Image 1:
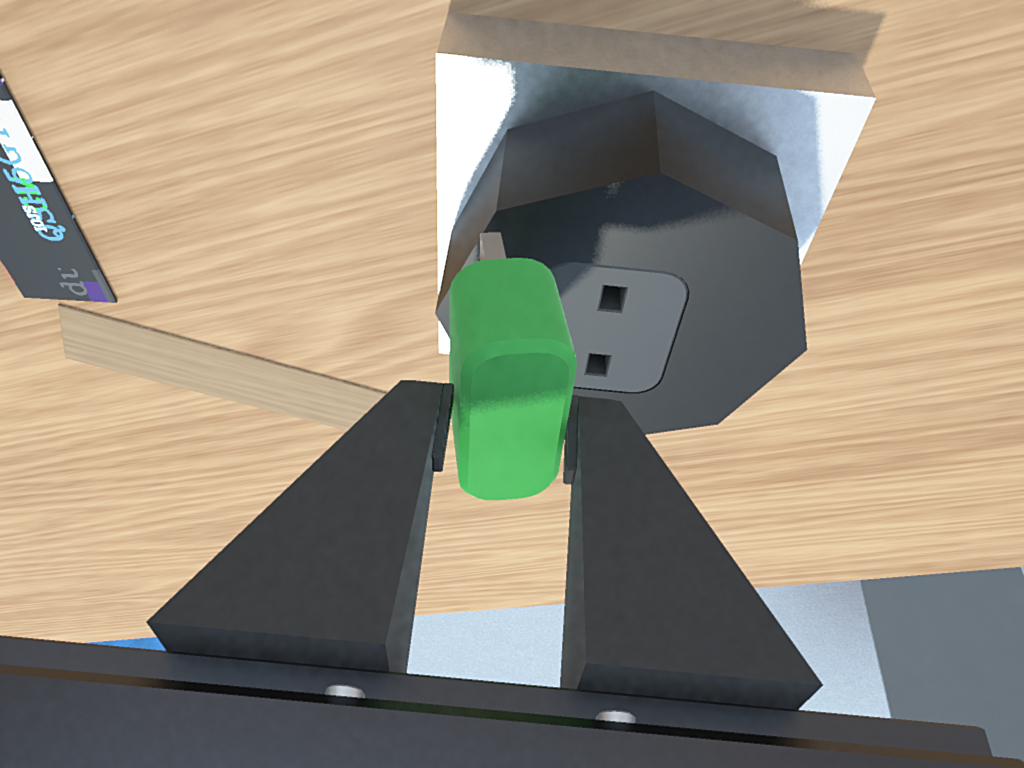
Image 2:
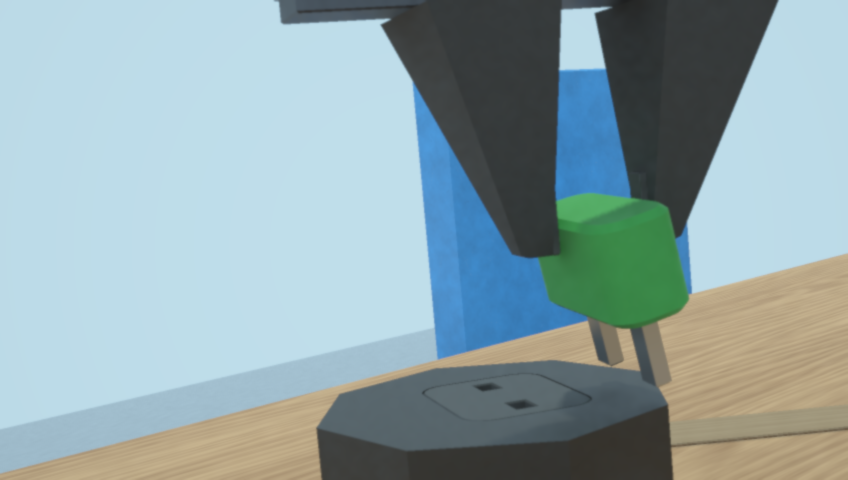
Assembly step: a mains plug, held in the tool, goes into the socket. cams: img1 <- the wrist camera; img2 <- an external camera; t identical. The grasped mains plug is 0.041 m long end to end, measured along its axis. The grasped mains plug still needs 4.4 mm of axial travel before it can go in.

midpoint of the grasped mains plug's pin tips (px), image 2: [633, 371]
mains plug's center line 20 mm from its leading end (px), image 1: [499, 351]
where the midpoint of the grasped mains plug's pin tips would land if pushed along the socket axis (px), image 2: [634, 389]
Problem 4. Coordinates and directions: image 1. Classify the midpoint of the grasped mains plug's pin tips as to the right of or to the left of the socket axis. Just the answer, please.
left
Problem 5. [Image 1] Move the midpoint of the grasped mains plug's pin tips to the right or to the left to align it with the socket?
right
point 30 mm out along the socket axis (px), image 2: [493, 273]
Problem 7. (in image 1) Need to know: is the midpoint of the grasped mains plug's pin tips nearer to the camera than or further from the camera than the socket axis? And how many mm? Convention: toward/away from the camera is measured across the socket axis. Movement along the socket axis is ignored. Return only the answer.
16.8 mm nearer
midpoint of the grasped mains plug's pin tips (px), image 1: [487, 285]
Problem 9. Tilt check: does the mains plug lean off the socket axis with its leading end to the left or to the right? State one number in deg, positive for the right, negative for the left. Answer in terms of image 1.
-12
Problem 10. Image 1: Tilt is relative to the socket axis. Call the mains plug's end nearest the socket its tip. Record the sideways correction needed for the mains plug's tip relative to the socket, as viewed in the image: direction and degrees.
Right, 12°
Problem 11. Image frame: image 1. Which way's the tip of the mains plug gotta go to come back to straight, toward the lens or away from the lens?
Toward
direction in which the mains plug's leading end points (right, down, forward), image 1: [-0.15, -0.73, 0.67]
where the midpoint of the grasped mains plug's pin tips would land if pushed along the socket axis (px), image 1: [489, 272]
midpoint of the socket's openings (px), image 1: [604, 333]
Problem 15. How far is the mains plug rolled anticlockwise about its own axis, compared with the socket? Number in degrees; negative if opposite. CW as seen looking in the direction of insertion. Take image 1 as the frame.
0
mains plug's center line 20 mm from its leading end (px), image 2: [613, 293]
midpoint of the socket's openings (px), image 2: [503, 395]
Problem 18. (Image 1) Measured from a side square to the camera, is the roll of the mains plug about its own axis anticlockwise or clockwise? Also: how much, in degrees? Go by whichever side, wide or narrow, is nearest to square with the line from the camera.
10° clockwise
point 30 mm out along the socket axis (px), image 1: [605, 437]
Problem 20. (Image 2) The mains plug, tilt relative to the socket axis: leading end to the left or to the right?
right
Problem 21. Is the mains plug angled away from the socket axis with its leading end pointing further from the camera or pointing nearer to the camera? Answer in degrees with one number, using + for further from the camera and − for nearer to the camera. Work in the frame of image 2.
8
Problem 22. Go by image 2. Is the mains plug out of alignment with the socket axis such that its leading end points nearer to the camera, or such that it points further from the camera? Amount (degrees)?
8° further
